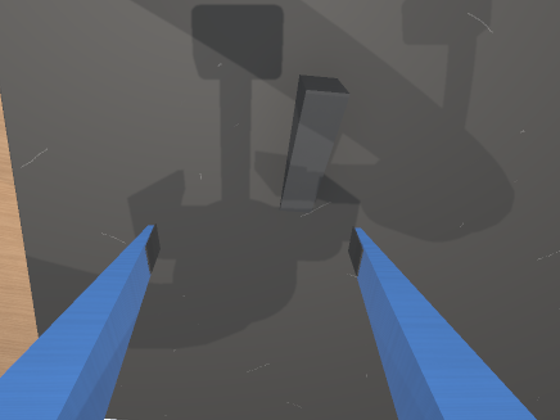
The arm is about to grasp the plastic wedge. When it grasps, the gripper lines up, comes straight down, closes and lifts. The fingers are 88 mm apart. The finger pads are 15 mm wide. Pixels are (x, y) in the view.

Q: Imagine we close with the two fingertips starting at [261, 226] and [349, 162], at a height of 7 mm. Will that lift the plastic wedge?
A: No.
